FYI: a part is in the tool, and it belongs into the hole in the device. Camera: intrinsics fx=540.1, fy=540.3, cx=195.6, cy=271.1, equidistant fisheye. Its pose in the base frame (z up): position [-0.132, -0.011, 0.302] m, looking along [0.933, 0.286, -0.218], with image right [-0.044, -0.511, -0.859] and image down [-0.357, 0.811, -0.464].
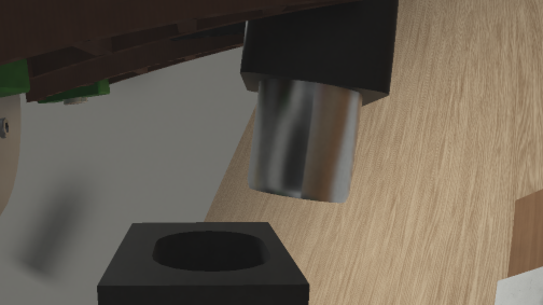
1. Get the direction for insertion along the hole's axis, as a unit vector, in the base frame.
[-0.08, 0.86, -0.51]
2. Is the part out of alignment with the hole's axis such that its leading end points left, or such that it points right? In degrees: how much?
Left, 7°
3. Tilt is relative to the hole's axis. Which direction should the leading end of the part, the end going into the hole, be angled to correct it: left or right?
right
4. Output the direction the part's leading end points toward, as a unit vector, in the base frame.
[-0.11, 0.91, -0.40]
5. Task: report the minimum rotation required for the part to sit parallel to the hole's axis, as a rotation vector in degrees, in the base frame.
[-7, -1, -1]
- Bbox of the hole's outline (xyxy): [152, 230, 270, 271]
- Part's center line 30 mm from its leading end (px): x=315, y=41
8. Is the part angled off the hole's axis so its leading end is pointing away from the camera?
No
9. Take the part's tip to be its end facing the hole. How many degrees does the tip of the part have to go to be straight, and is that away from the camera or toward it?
3°, away from the camera
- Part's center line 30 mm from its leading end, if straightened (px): x=297, y=38
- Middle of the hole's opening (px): x=210, y=248
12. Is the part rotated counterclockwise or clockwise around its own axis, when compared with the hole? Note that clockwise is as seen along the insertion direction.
Clockwise
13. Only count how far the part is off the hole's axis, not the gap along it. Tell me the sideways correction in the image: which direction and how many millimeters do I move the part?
Left, 17.1 mm
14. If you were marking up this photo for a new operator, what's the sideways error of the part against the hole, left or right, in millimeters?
Right, 17.1 mm
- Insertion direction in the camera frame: [0.01, 0.96, 0.28]
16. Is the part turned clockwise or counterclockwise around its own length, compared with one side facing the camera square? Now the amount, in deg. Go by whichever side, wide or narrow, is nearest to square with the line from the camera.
Counterclockwise, 3°
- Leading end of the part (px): x=296, y=191
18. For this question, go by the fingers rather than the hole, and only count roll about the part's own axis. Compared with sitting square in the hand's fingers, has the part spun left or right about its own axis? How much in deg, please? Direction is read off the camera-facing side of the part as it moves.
Left, 9°
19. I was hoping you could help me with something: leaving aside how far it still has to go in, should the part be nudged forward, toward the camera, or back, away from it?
back
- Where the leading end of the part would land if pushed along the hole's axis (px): x=293, y=253
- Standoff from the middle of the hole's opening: 12.6 mm
